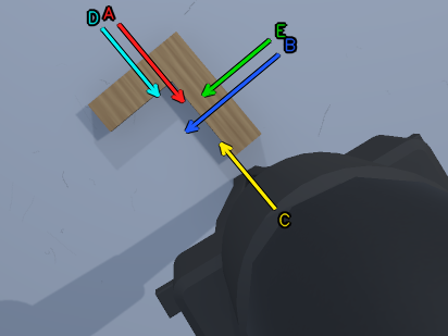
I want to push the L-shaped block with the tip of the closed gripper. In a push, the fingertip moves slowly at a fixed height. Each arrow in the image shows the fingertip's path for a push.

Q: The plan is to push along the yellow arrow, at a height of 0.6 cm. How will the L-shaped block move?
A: It slides along with almost no turn.
